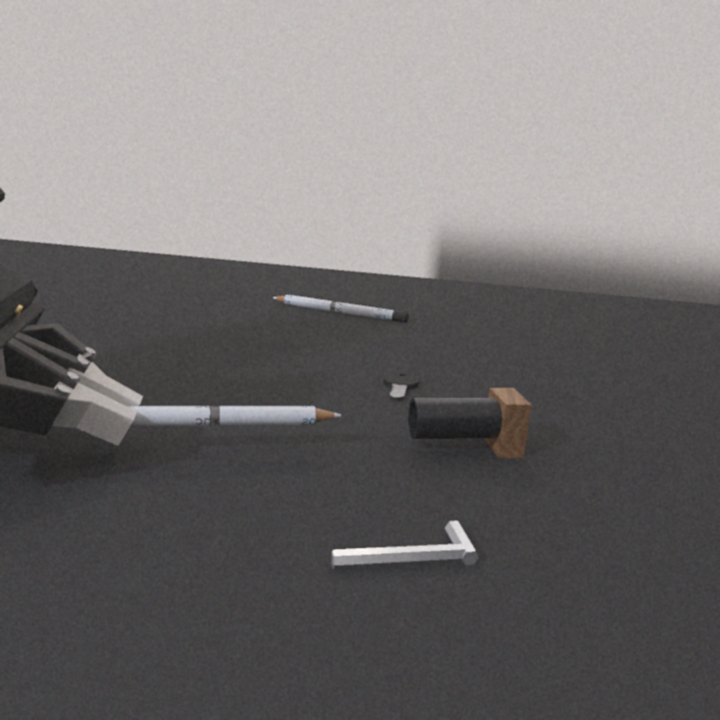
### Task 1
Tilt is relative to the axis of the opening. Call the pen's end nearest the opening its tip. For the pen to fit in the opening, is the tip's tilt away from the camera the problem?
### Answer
Yes
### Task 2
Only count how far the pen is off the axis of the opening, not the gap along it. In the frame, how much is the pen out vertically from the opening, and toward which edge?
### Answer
1 mm, toward the top edge
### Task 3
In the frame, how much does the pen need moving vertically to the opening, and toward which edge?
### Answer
1 mm, toward the bottom edge
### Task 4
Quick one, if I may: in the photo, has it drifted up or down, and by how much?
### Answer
Up, 1 mm
